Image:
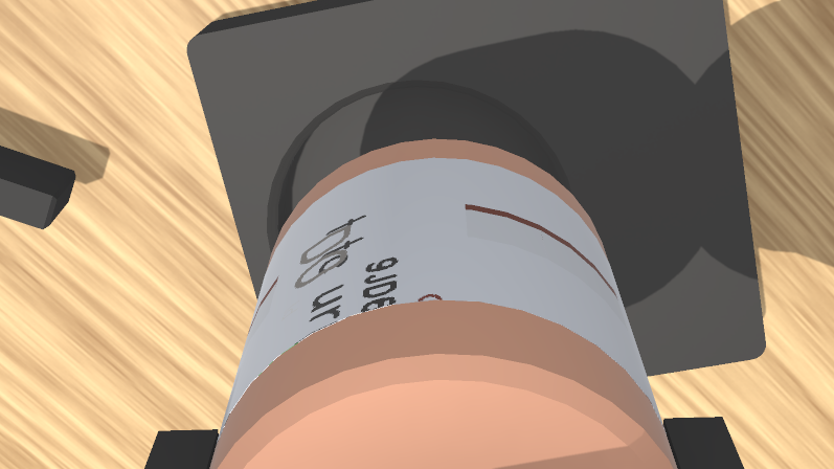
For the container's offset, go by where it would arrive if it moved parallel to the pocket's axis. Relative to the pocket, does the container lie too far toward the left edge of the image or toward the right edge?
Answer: It lies too far toward the right edge.

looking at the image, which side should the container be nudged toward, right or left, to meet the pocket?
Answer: left

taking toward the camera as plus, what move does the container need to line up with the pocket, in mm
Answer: -5.4 mm

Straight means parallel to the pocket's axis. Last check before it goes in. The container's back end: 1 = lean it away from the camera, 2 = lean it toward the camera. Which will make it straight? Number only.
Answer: 2

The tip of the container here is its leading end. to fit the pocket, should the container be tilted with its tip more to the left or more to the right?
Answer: right

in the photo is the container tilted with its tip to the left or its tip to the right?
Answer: left
